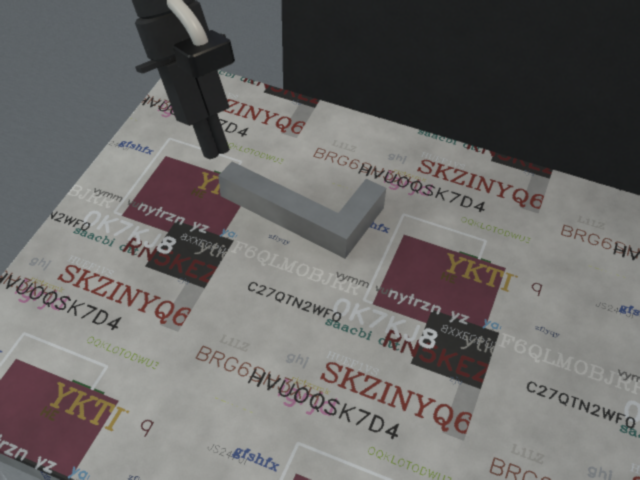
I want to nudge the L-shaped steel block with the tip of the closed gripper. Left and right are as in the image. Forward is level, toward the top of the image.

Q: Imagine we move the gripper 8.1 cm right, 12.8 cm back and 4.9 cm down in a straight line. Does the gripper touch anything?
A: No.
